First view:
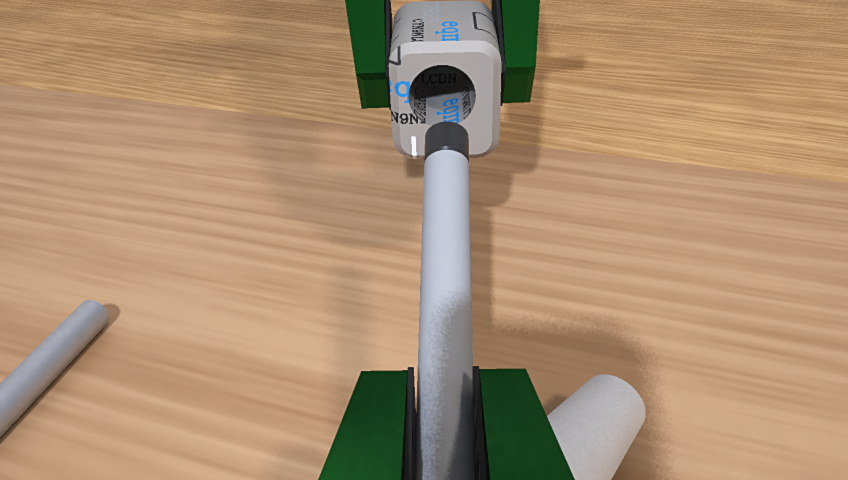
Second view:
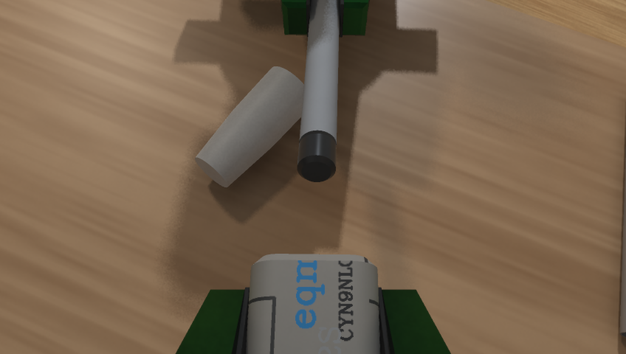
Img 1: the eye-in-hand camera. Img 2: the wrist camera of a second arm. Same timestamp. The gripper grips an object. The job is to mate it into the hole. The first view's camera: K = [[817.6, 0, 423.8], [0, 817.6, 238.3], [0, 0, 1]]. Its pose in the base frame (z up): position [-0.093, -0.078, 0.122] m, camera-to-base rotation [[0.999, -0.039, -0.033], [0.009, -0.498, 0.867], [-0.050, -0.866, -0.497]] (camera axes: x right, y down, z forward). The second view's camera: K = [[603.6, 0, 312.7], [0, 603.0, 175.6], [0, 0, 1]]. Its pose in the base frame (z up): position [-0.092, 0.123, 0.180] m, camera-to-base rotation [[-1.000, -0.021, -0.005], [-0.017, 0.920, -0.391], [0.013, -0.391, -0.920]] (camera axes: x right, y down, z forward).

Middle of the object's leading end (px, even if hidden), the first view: (446, 134)
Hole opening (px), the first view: (442, 96)
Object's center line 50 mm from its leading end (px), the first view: (445, 354)
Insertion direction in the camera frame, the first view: [0.01, -0.55, 0.83]
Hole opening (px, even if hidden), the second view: (318, 270)
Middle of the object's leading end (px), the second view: (316, 172)
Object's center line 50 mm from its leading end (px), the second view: (323, 39)
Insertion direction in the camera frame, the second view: [-0.02, 0.89, -0.45]
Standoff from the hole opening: 21.7 mm
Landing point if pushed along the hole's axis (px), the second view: (314, 268)
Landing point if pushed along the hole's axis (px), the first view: (445, 89)
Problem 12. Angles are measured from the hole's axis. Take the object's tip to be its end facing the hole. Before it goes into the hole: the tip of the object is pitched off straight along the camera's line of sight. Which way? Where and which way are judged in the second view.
Toward the lens
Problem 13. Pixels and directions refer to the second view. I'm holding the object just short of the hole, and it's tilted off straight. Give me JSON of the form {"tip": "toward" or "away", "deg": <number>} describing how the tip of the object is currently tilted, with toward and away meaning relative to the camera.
{"tip": "toward", "deg": 16}
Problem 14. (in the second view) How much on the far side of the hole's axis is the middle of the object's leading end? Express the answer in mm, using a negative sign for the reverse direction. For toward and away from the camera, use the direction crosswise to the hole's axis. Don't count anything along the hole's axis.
-1.7
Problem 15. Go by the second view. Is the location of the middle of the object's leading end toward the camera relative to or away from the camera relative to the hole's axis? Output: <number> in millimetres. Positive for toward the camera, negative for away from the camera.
1.7
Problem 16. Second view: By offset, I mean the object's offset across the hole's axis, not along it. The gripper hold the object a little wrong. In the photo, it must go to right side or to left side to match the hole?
Right side
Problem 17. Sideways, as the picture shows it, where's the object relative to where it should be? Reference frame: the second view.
Too far left
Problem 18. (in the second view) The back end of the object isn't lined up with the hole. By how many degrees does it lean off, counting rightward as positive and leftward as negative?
+2°
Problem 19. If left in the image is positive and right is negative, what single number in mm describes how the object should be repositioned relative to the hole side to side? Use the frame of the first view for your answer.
+0.7 mm
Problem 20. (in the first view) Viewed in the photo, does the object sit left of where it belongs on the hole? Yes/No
No
